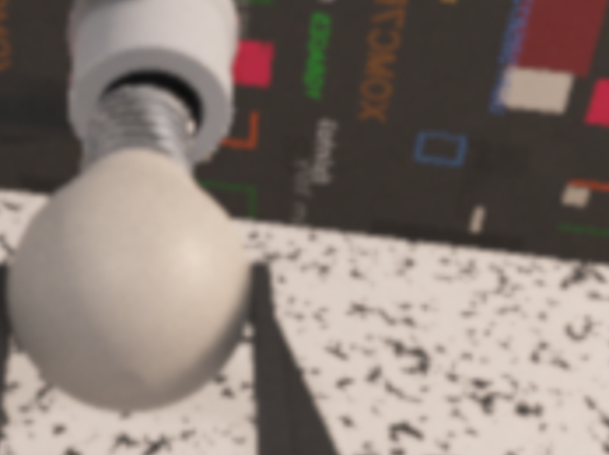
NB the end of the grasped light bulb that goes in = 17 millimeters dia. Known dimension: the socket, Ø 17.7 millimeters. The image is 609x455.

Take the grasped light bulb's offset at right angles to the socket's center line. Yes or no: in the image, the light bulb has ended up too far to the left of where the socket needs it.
Yes

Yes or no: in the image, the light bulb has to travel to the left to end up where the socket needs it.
No

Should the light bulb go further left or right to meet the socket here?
right

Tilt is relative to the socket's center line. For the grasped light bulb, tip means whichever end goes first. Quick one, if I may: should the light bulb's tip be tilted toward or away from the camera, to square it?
Toward

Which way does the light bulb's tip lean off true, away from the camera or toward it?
Away

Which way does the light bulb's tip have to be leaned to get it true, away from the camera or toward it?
Toward
